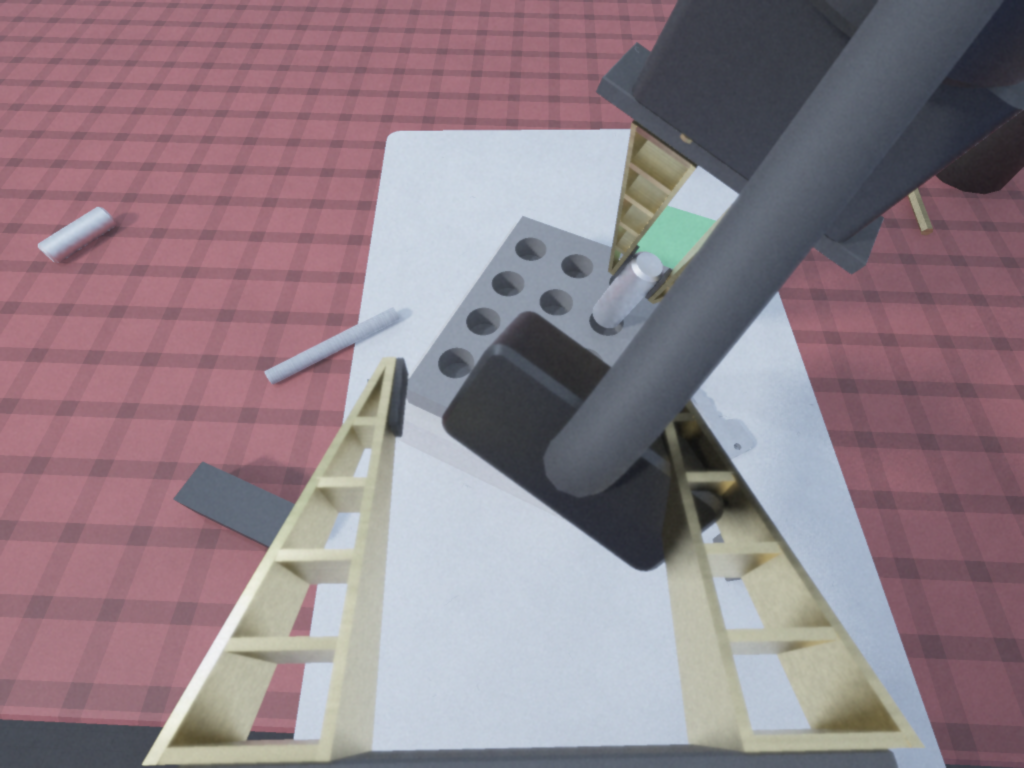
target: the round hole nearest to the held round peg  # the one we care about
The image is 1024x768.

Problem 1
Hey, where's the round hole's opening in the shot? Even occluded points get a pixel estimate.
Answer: (606, 321)
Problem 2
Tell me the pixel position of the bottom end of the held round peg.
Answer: (605, 315)
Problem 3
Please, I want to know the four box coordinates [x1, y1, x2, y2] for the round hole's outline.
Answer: [589, 308, 623, 335]
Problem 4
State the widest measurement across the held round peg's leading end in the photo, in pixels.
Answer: 24
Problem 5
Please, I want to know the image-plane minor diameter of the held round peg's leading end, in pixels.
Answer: 19
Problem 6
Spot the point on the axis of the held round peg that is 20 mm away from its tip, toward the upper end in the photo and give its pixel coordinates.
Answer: (623, 295)
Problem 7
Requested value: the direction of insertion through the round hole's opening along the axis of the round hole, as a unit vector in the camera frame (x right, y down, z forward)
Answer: [-0.01, 0.51, 0.86]
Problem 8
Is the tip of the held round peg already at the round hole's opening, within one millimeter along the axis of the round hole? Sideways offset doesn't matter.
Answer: no
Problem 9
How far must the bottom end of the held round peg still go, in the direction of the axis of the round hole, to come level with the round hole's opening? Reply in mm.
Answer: 5.8 mm
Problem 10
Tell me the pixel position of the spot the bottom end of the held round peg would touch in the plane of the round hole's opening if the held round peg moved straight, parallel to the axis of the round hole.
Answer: (603, 323)
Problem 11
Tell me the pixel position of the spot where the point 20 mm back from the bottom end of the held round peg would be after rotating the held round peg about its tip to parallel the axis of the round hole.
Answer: (612, 288)
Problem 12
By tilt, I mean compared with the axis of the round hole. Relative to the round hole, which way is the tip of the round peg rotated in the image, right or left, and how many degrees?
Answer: Left, 16 degrees
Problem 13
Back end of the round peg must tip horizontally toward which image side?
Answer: Left
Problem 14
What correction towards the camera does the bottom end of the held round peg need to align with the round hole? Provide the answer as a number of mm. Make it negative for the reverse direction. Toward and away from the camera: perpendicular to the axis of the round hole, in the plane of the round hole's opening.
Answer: -1.3
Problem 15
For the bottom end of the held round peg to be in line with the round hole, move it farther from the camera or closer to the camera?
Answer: farther
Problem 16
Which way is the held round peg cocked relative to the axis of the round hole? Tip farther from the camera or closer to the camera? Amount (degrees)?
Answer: 4° farther
